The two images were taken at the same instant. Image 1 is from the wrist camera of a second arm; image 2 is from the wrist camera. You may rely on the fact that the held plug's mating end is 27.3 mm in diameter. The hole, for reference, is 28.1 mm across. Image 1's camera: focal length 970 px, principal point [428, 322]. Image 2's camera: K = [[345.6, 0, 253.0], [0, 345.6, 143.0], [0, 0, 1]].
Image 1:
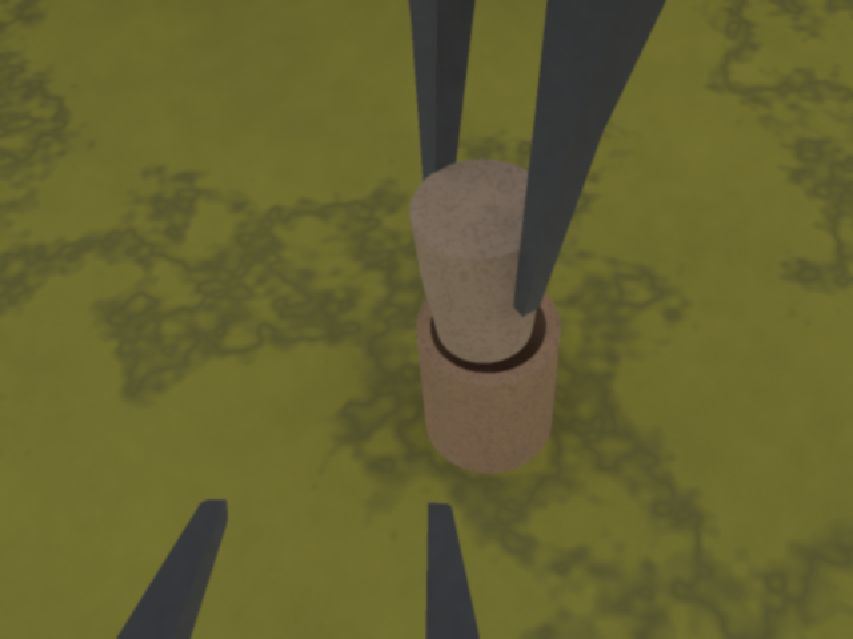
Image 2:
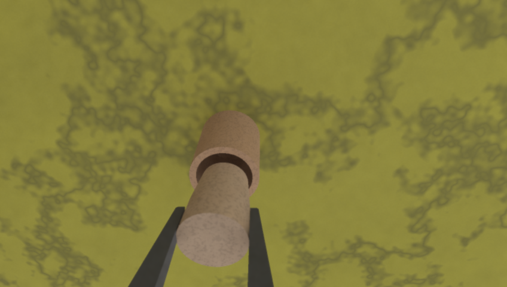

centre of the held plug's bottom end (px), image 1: [484, 324]
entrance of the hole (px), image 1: [488, 325]
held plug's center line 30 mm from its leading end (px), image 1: [480, 238]
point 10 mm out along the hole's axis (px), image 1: [487, 299]
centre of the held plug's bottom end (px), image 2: [224, 182]
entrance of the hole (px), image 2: [224, 177]
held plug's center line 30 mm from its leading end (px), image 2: [215, 224]
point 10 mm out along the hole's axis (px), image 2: [222, 189]
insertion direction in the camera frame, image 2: [0.02, -0.49, 0.87]
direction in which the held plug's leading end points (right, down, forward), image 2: [0.05, -0.49, 0.87]
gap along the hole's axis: 2.1 mm
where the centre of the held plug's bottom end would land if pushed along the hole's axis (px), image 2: [225, 179]
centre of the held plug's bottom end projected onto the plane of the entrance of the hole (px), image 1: [484, 329]
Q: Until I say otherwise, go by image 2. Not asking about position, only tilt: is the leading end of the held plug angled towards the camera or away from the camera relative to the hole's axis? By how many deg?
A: towards, 1 degree
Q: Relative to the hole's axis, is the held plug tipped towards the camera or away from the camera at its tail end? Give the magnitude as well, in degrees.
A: away, 1 degree
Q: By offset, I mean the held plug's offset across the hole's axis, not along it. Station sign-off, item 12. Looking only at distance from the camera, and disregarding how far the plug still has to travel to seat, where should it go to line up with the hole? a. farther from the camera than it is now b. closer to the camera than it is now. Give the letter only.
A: b
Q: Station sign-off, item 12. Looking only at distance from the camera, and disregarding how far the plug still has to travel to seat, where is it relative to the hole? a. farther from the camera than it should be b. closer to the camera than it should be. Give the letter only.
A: a
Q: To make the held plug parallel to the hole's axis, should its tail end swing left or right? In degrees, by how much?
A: right, 2 degrees
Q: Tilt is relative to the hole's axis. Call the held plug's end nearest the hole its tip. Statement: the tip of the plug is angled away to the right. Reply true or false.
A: true
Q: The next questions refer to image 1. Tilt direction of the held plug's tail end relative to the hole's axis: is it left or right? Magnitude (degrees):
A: left, 1 degree
